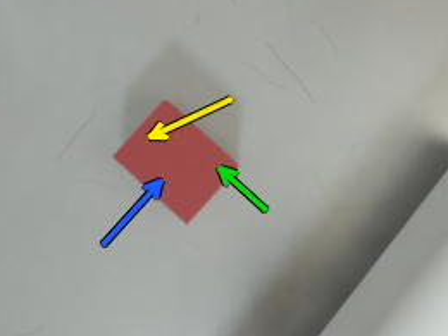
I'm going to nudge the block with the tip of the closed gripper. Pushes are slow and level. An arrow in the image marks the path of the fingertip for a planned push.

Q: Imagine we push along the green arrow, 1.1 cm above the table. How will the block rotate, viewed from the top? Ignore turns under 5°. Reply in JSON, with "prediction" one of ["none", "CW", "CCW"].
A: {"prediction": "CCW"}
